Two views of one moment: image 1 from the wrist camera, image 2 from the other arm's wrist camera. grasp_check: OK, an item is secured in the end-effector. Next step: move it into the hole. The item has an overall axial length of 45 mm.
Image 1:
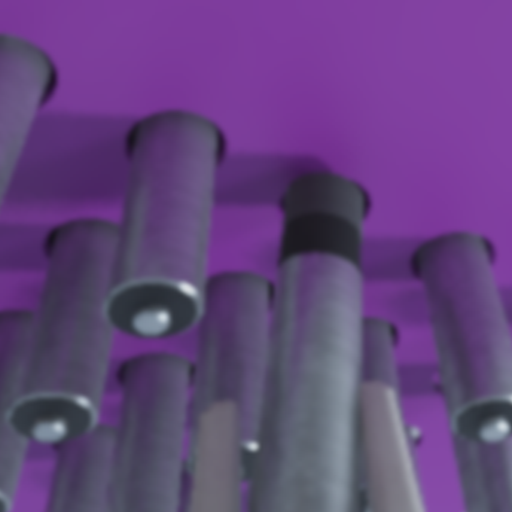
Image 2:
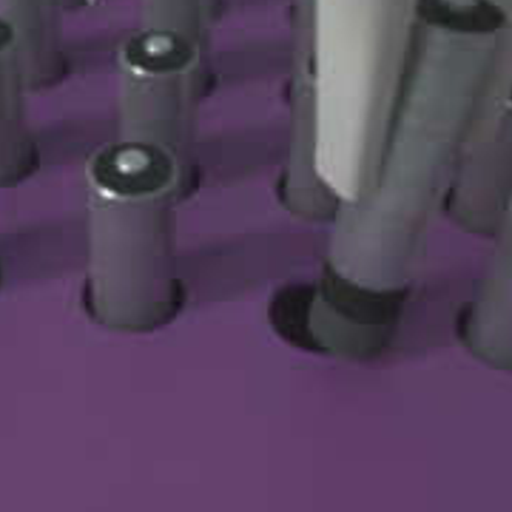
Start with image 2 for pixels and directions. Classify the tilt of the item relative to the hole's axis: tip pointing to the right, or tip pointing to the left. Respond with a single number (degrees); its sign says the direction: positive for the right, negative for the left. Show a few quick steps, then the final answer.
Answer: Tip at (348, 330)
30 mm back along its center line: (415, 128)
If it were straight, that would be at (391, 140)
The difference has a component of 21.8 px to the right
At about 9.72 px/mm, that's 21.8 / 9.72 = 2.2 mm
Its tail end leans asin(2.2 / 30) = 4° that way, so its tip points to the left
Final answer: -4
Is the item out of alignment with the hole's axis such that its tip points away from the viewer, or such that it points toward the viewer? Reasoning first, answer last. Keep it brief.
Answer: If it were straight, the item would be seen about 42° from end-on
It's seen about 48° from end-on
Its tail end leans 48 - 42 = 6° away from the viewer, so its tip points toward the viewer
Final answer: Toward
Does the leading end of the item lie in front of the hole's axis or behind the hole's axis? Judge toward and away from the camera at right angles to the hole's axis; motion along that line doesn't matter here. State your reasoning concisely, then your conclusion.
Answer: Image 2: tip at (348, 330), hole at (319, 313)
Image 1: tip at (324, 194), hole at (324, 207)
Let g be the gap along the axis, d the offset away from image 2's camera, and s the offset to the right in image 2
s ≈ 4.0 mm
In image 2 it looks -1.4 mm out along the axis: 0.68 g + 0.73 d - 0.02 s = -1.4
In image 1 it looks 0.1 mm across the axis (right is positive): -0.73 d - 0.69 s = 0.1
Solving: g = 2.3 mm, d = -3.9 mm
Final answer: In front
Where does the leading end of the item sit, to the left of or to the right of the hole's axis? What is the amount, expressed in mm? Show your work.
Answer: Tip at (348, 330), hole at (319, 313)
Gap along the axis ≈ 2.1 mm
Pushed straight in, it lands at (346, 342)
Its miss has a component of 31.9 px to the right
Scale that way ≈ 7.92 px/mm
Offset = 31.9 / 7.92 = 4.0 mm
Final answer: 4.0 mm right
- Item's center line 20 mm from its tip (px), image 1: (314, 353)
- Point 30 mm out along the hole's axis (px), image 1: (344, 460)
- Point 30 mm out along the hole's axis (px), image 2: (354, 127)
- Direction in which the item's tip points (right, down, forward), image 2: [-0.14, 0.76, 0.64]
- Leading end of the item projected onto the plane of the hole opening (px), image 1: (322, 181)
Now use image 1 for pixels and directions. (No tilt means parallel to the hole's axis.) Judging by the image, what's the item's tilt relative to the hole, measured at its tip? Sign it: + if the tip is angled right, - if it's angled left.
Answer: 7°
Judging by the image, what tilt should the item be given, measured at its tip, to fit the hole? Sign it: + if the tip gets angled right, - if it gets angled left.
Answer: -7°
